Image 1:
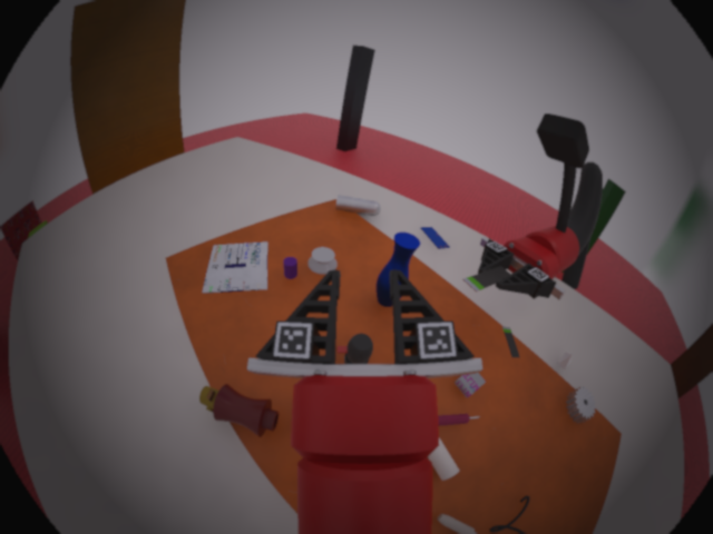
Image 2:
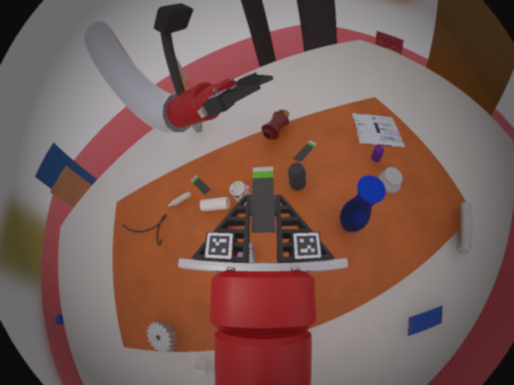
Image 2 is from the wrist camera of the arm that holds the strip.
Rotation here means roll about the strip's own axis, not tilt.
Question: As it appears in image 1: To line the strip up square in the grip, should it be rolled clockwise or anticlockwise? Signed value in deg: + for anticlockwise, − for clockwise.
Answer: +4
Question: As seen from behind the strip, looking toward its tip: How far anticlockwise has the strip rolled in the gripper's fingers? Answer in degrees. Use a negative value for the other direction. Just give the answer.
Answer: +4
